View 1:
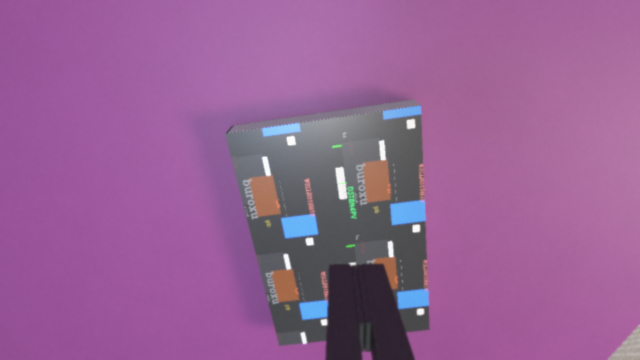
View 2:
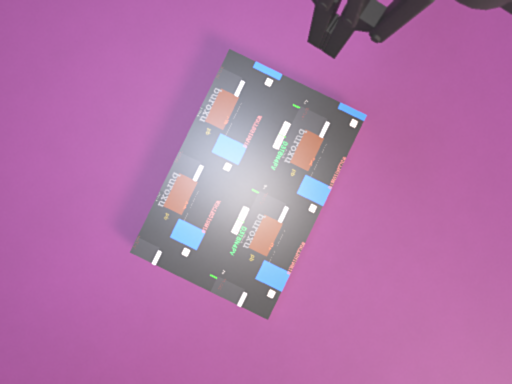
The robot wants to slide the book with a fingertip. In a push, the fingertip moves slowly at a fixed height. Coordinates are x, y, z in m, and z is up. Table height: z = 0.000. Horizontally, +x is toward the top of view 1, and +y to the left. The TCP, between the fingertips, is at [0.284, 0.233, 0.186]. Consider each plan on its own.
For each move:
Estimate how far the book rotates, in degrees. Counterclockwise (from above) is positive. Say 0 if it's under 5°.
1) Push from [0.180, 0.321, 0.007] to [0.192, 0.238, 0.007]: 0
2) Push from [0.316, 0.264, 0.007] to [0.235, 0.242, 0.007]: 0
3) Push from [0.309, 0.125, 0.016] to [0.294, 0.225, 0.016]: 21
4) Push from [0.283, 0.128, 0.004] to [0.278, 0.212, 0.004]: 19
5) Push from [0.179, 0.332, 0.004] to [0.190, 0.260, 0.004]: 0
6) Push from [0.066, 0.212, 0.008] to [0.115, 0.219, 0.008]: 0
